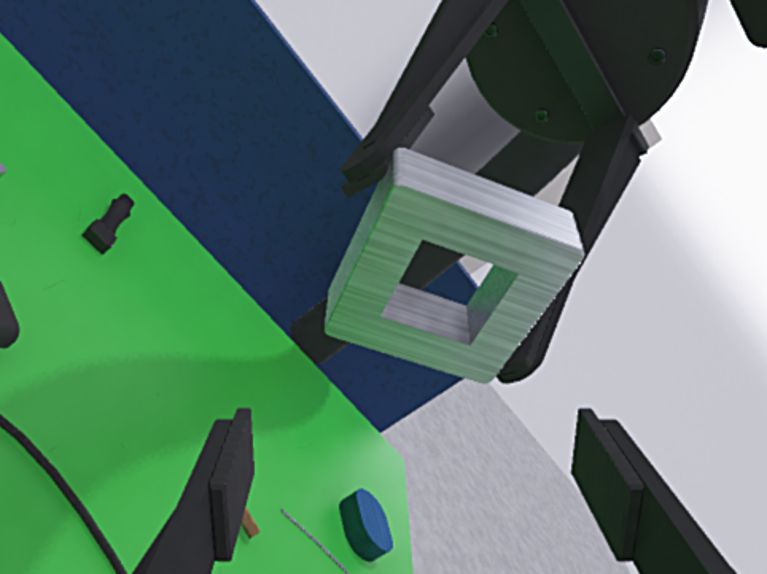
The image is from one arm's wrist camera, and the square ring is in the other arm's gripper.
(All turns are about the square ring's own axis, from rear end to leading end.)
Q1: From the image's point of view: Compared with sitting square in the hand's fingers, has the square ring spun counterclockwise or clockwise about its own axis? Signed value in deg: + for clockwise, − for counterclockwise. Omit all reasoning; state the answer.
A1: -30.7
